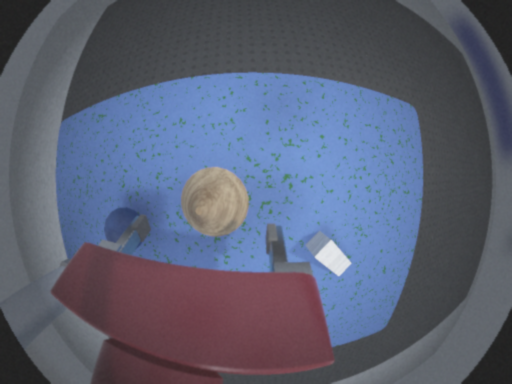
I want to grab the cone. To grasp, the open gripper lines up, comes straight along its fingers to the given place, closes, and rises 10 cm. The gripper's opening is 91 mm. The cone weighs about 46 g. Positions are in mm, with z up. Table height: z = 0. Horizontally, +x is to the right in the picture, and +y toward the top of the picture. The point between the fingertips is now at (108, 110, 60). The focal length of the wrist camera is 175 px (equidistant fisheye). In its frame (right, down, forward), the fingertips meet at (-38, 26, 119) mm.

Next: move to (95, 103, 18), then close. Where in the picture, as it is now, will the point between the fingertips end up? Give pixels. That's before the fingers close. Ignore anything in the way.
(202, 222)

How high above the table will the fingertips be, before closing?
18 mm

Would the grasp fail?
Yes.

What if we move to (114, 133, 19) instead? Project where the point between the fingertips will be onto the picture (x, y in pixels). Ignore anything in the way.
(220, 191)

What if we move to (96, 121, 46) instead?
(191, 208)

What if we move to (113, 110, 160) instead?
(113, 341)
